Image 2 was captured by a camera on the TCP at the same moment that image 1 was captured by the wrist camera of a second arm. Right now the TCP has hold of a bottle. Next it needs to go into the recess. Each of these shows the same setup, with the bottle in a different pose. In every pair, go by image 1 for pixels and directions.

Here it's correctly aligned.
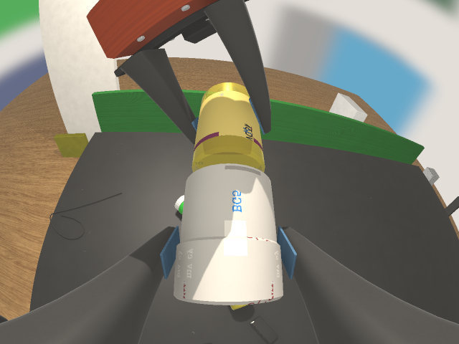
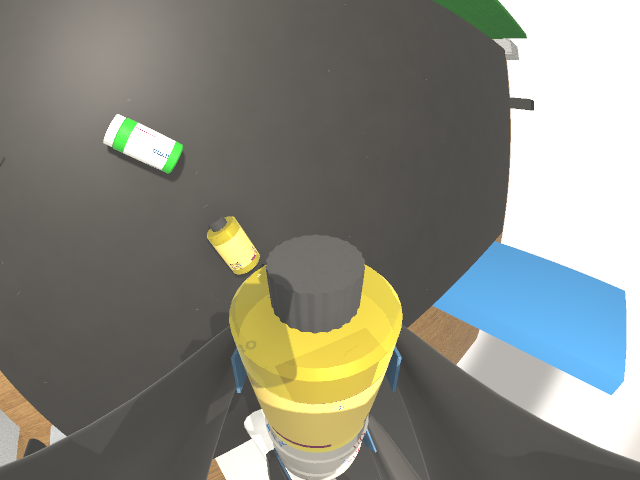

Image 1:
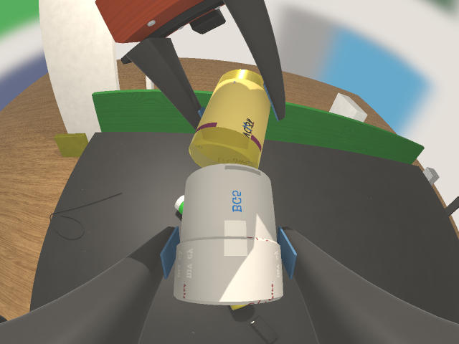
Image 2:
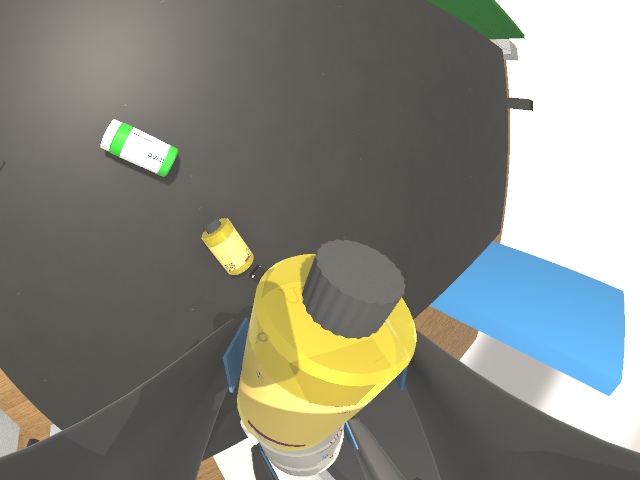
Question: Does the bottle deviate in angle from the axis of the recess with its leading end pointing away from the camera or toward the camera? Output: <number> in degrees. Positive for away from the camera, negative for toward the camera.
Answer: 8.8
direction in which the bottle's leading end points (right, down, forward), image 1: [-0.25, 0.90, -0.37]
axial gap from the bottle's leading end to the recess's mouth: 1.65 cm

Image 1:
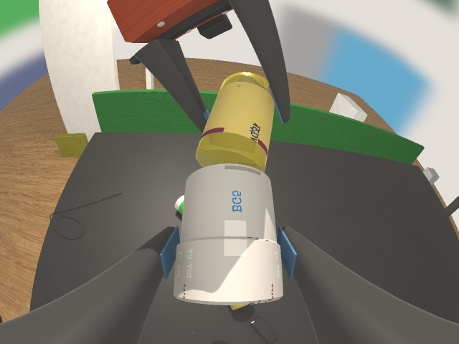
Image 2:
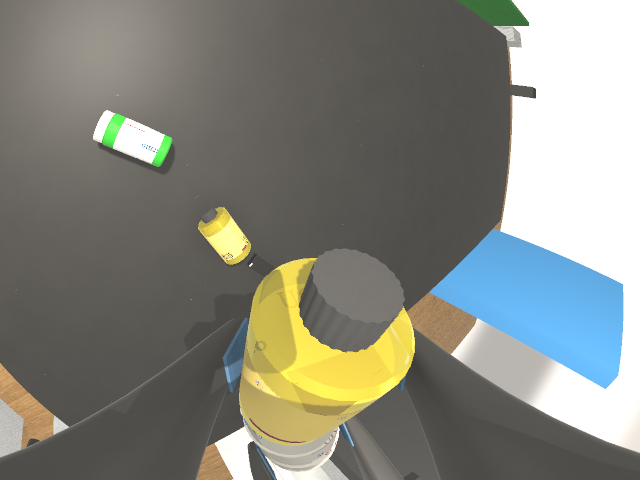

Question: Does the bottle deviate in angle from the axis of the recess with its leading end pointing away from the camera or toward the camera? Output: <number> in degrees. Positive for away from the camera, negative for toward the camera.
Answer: 9.3
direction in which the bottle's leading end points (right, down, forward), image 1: [-0.23, 0.91, -0.36]
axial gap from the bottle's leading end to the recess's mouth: 1.52 cm

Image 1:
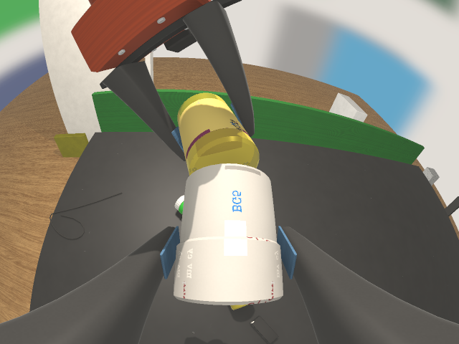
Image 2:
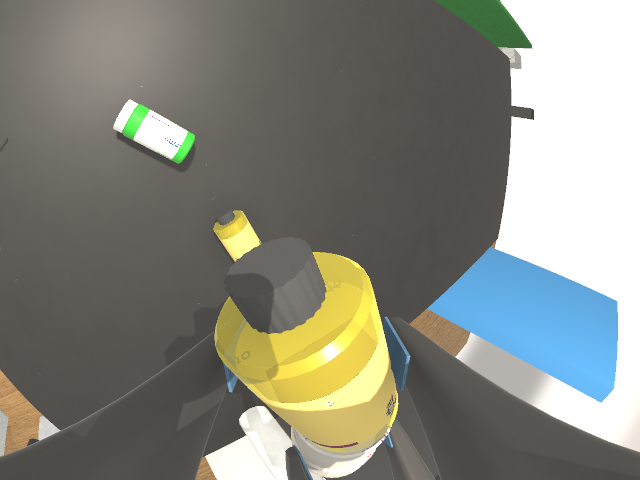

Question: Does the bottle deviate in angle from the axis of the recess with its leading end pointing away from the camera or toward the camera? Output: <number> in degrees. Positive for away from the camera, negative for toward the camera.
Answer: -11.4
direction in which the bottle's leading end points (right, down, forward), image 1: [0.30, 0.71, -0.64]
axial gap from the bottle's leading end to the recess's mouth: 1.16 cm
